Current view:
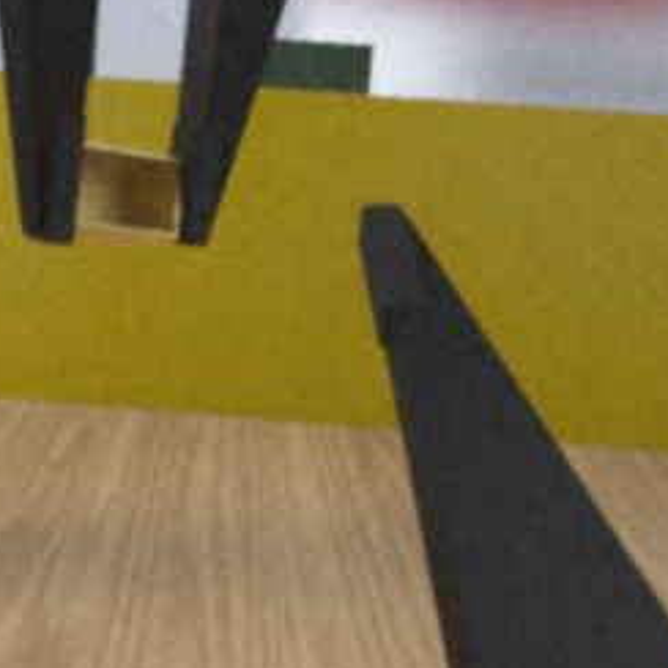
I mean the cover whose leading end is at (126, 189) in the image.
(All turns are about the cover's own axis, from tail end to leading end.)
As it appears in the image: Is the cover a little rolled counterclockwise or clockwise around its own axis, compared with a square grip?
Clockwise
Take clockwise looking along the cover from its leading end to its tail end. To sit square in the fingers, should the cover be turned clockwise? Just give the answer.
No
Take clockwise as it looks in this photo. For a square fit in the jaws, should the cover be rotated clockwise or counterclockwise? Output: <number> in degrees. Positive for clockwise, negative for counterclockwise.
-6
